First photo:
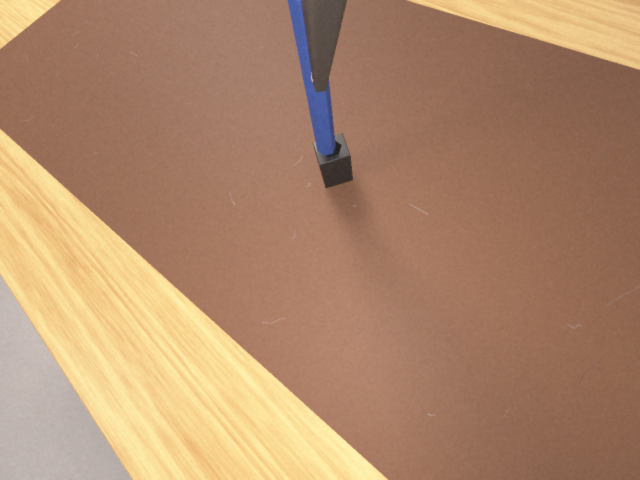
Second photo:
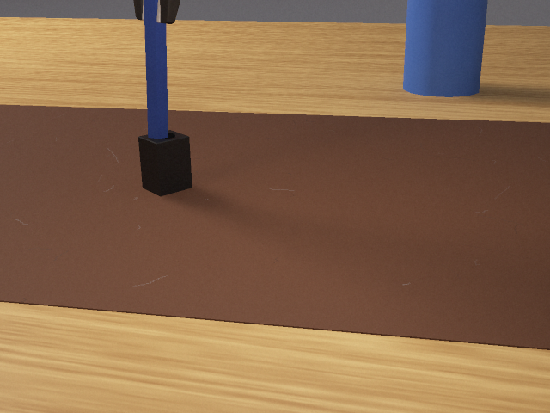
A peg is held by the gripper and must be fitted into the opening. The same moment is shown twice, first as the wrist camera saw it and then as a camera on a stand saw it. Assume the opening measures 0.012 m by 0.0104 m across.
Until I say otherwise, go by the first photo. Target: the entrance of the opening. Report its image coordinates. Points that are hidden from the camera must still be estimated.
(331, 148)

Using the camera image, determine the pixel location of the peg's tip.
(326, 147)

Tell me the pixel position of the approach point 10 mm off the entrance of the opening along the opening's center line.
(328, 135)

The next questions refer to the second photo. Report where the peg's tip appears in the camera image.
(158, 135)

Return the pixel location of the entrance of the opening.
(163, 136)

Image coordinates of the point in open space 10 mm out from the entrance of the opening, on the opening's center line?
(162, 114)

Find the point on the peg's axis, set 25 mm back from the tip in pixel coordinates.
(156, 80)

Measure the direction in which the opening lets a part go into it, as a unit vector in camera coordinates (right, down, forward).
[0.01, 0.93, 0.36]

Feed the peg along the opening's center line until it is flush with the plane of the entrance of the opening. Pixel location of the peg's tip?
(158, 136)

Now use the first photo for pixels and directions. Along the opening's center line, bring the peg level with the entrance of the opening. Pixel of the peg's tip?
(326, 148)

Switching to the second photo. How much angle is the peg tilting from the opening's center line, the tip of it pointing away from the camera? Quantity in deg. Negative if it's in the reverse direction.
1

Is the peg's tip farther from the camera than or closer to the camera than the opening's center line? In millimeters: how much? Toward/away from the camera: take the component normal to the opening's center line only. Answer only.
0 mm

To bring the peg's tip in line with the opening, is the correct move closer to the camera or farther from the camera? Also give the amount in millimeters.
0 mm

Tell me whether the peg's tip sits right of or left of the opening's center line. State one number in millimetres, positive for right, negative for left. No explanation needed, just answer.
-2

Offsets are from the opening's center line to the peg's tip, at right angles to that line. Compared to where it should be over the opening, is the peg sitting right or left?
left

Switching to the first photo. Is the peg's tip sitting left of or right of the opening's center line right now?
Left
